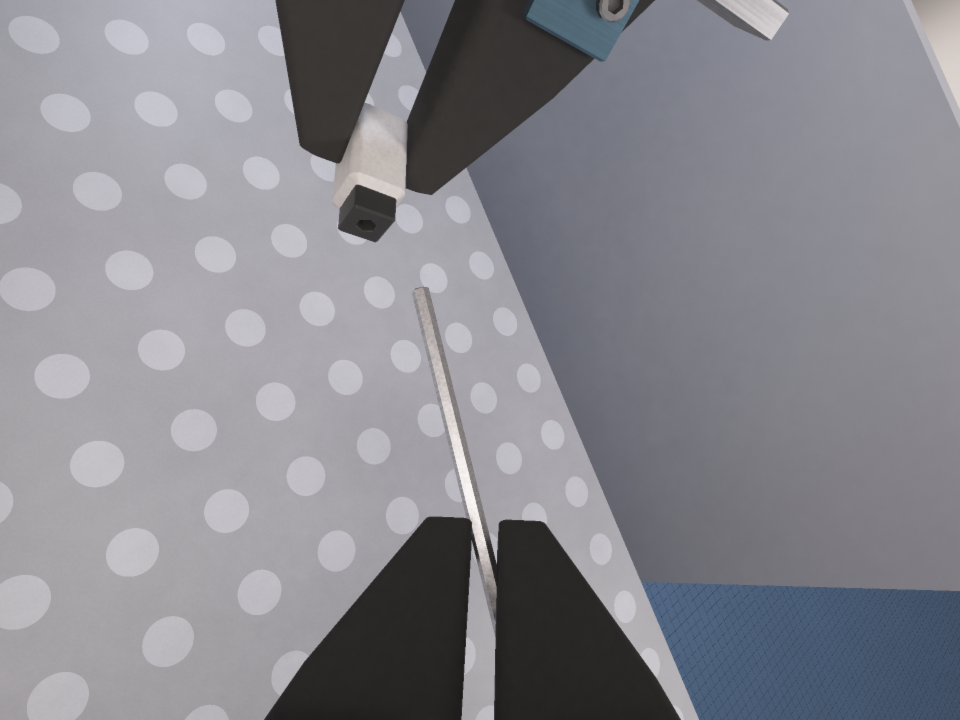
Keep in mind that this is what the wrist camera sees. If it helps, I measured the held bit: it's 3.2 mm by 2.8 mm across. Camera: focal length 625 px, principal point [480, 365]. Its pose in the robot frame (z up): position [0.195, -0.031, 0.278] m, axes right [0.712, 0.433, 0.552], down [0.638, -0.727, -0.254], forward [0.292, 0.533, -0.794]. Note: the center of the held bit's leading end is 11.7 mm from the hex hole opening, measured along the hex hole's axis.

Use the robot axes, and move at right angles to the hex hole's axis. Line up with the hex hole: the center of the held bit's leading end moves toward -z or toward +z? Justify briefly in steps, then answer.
Move to the right ≈ -10.0 mm, along [0.78, 0.47, 0.42]
Move further from the camera ≈ -1.2 mm, along [0.41, 0.12, -0.90]
z: -10.0 × 0.42 + -1.2 × -0.9 = -3.1 mm
Answer: -z
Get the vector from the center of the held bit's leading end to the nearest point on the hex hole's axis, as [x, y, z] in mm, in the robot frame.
[-8.3, -4.9, -3.1]
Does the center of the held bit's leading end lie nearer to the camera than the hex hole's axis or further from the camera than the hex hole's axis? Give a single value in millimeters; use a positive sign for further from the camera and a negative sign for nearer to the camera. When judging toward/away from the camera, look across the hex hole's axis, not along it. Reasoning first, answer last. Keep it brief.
Tip at [419, 289], hex hole at [366, 226]
Gap along the axis ≈ 11.7 mm
Pushed straight in, it lands at [421, 234]
Its miss has a component of 4.0 px further from the camera
Scale that way ≈ 3.26 px/mm
Offset = 4.0 / 3.26 = 1.2 mm
Answer: +1.2
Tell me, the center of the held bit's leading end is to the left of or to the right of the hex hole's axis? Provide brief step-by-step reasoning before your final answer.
Tip at [419, 289], hex hole at [366, 226]
Gap along the axis ≈ 11.7 mm
Pushed straight in, it lands at [421, 234]
Its miss has a component of 55.6 px to the right
Scale that way ≈ 5.53 px/mm
Offset = 55.6 / 5.53 = 10.1 mm
Answer: right
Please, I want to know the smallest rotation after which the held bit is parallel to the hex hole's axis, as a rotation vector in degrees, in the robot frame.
[-5, -5, -21]
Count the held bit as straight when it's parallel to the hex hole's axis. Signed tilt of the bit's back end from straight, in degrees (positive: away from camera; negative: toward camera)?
+15°
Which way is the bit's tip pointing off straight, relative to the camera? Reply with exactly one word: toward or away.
toward
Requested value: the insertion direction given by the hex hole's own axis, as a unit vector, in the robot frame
[-0.48, 0.87, -0.10]
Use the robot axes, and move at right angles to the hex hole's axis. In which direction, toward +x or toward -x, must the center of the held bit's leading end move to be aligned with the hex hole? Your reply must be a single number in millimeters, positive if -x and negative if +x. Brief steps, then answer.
Move to the right ≈ -10.0 mm, along [0.78, 0.47, 0.42]
Move further from the camera ≈ -1.2 mm, along [0.41, 0.12, -0.90]
x: -10.0 × 0.78 + -1.2 × 0.41 = -8.3 mm
Answer: +8.3
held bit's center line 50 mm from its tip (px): [488, 570]
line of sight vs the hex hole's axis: 54°
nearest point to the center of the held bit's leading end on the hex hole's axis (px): [362, 281]
